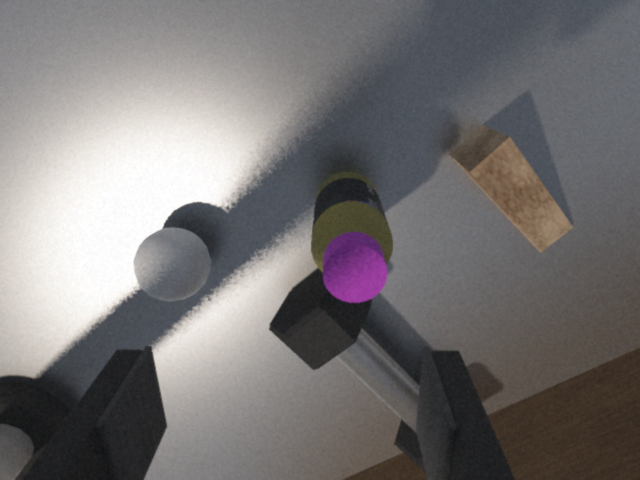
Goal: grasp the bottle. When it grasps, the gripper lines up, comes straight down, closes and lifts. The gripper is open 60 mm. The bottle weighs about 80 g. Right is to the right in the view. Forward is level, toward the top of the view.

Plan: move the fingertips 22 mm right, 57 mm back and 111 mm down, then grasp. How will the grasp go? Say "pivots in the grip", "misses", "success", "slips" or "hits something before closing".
misses

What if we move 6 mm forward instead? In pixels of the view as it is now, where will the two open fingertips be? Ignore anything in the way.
[156, 366] and [421, 368]

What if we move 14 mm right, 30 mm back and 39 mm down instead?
[253, 376] and [430, 377]

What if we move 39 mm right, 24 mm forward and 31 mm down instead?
[328, 242] and [550, 241]

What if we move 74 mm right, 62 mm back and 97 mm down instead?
[400, 351] and [524, 351]

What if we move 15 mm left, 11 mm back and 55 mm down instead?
[178, 304] and [345, 304]

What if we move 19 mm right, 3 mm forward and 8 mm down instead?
[246, 356] and [491, 357]

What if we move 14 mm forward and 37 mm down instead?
[197, 264] and [400, 264]
